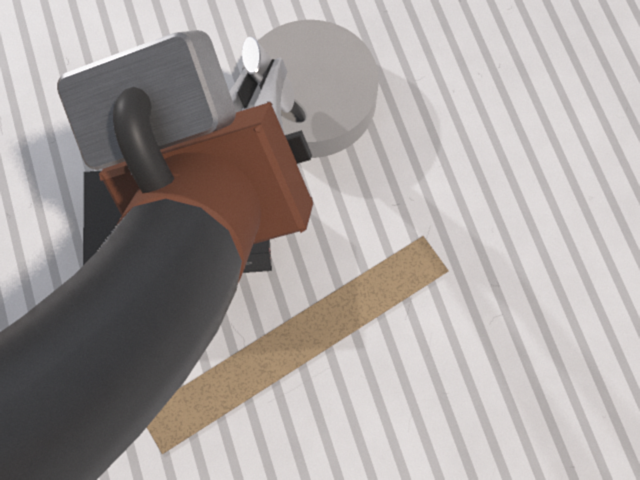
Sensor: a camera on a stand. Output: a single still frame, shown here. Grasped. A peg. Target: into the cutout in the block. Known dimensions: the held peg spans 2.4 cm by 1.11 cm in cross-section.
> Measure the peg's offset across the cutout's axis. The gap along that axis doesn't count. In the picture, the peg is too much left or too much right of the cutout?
Too much left

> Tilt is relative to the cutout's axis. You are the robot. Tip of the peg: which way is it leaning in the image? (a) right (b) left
a

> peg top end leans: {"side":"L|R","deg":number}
{"side":"L","deg":20}

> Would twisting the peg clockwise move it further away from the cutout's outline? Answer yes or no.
Yes

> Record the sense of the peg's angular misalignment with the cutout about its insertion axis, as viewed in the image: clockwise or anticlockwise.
clockwise

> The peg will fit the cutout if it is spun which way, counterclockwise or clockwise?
counterclockwise

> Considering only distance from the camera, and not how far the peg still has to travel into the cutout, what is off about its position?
It is too far from the camera

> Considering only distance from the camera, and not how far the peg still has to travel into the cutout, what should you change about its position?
Move it closer to the camera

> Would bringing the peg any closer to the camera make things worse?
No

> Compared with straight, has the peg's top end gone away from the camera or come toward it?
Away

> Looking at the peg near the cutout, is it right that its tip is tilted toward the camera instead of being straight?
Yes

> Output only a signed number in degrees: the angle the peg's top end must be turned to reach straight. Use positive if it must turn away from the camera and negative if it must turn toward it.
-2
